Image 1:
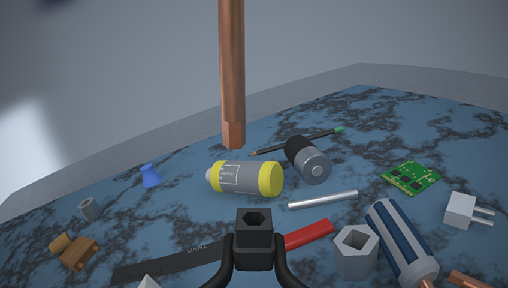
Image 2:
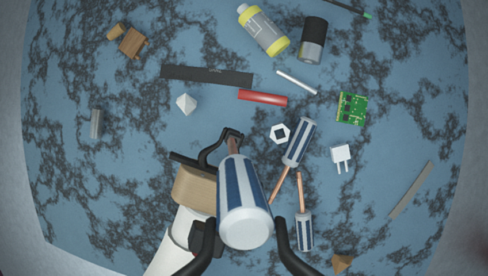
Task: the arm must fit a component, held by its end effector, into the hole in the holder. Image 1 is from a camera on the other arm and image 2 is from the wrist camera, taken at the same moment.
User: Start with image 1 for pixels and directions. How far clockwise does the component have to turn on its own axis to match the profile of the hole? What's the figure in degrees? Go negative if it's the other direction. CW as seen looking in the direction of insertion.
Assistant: 10
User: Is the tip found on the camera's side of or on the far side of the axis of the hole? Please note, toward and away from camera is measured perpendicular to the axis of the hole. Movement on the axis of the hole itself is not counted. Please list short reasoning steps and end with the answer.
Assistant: Image 1: tip at (234, 145), hole at (254, 217)
Image 2: tip at (231, 140), hole at (233, 141)
Let g be the gap along the axis, d the offset away from image 1's camera, and s the offset to the right in image 1
s ≈ -6.3 mm
In image 1 it looks 24.4 mm out along the axis: 0.73 g + 0.68 d + 0.03 s = 24.4
In image 2 it looks -1.0 mm out along the axis: 0.31 g - 0.82 d + 0.47 s = -1.0
Solving: g = 26.6 mm, d = 7.6 mm
So: Far side
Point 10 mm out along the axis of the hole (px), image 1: (254, 197)
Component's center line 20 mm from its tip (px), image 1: (232, 88)
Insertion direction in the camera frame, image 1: [0.00, 0.90, 0.43]
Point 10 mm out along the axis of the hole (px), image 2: (233, 144)
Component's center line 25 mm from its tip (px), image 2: (232, 149)
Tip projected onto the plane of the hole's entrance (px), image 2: (230, 133)
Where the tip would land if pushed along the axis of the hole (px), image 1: (237, 205)
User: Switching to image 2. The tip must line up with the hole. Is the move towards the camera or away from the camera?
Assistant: Away
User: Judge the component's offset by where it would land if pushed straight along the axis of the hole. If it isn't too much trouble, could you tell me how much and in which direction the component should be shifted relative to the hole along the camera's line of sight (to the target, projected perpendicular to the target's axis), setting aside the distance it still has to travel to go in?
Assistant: 9.7 mm away from the camera
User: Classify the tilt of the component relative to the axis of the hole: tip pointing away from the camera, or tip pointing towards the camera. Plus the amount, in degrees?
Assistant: 0°
